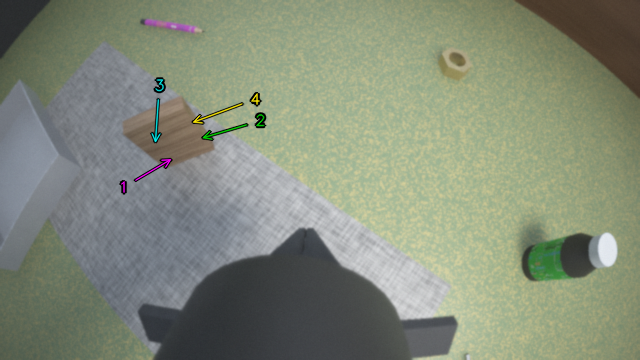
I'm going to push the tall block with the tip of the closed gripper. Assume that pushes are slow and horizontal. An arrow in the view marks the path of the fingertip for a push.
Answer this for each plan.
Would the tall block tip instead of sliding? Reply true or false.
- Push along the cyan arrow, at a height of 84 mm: true
